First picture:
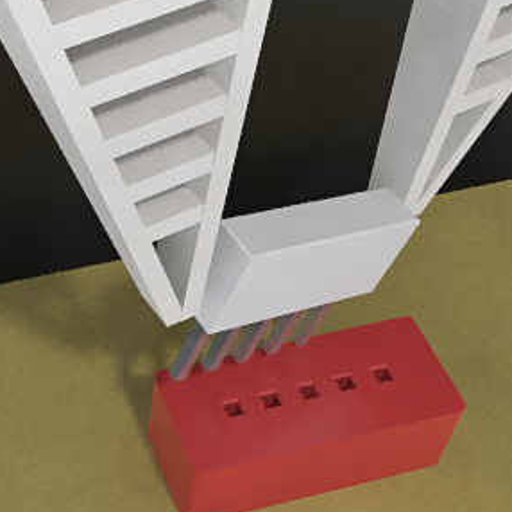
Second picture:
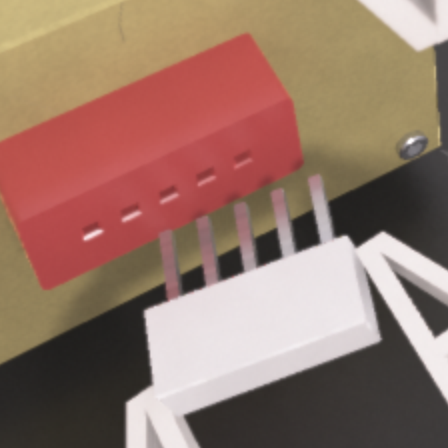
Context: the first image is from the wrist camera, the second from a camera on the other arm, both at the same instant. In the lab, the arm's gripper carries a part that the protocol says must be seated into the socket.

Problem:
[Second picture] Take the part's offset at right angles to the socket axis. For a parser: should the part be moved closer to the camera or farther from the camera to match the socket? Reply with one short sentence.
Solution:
It should be moved closer to the camera.
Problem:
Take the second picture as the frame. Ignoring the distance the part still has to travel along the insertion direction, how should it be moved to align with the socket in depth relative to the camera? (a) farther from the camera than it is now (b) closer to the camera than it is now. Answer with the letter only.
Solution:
b
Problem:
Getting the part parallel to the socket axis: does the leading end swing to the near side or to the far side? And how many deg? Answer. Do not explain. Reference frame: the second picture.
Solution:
near side, 2.7°
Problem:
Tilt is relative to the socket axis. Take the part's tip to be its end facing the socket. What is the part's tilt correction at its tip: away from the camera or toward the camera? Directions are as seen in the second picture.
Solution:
The tip needs 2.7° toward the camera.
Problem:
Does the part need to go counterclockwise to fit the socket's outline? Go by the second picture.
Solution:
No
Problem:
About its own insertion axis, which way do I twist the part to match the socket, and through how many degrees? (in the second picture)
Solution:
Clockwise, through 13.7 degrees.
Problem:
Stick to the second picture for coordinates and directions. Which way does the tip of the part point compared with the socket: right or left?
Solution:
Right
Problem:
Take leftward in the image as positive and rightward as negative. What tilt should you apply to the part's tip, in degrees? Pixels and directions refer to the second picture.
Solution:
16.1°
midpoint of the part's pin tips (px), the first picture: (239, 357)
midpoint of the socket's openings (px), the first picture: (308, 390)
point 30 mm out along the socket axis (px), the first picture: (360, 222)
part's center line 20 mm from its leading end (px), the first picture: (309, 243)
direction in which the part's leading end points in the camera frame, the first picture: [-0.27, 0.66, 0.70]
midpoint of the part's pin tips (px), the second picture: (241, 206)
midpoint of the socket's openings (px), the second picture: (168, 194)
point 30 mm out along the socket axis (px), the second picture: (270, 381)
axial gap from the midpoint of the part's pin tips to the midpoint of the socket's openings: 3.2 mm
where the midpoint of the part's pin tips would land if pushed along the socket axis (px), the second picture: (230, 188)
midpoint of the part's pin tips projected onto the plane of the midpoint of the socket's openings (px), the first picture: (236, 373)
